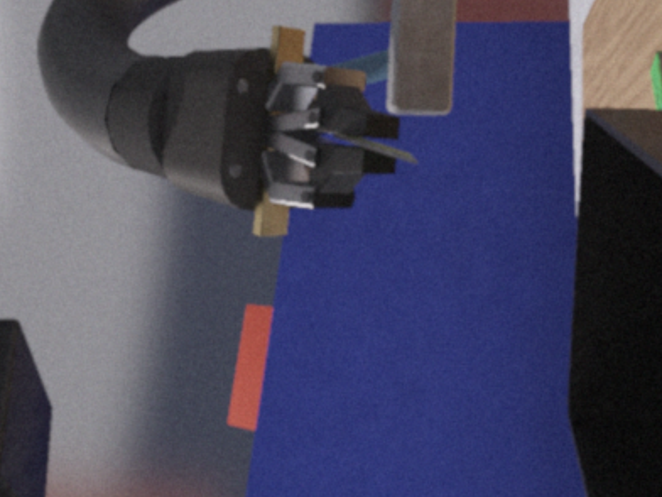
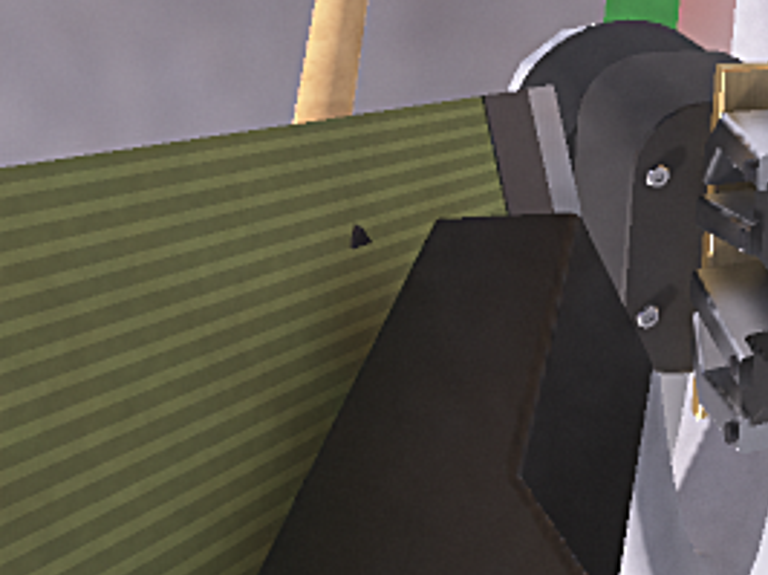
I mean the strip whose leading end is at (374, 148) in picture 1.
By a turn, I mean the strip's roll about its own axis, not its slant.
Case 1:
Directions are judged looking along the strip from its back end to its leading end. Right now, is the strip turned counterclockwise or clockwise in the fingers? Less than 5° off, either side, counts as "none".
Counterclockwise
